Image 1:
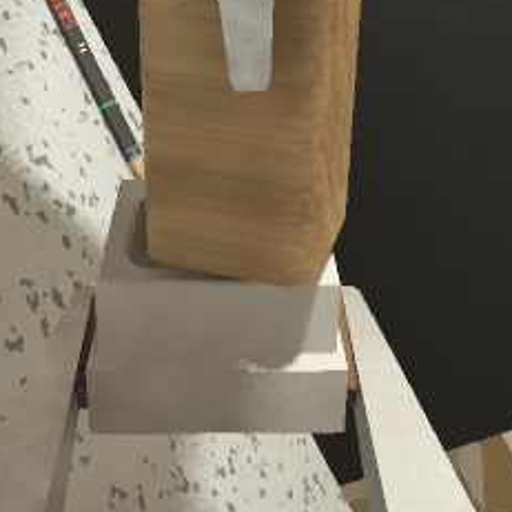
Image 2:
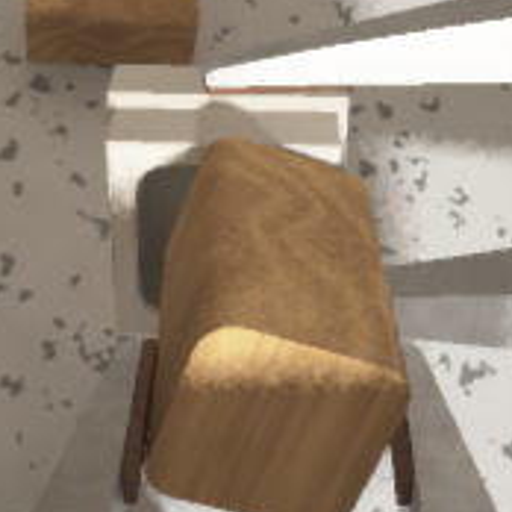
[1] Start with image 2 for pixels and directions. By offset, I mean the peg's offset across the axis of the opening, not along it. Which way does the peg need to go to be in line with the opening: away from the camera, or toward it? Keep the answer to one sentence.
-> It needs to go away from the camera.

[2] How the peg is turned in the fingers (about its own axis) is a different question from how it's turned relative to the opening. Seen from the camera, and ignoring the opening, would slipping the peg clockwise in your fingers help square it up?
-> No

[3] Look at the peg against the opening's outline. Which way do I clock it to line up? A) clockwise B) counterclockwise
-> B

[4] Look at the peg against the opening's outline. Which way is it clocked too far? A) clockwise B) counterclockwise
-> A

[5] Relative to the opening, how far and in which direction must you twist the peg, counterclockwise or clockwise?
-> Twist it 19.6° counterclockwise.

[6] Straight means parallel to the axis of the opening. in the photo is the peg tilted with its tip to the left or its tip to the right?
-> left

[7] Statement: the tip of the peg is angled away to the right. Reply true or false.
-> false

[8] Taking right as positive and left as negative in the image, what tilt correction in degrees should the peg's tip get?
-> 2.5°

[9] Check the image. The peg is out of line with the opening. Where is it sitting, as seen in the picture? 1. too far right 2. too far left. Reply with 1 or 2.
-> 1
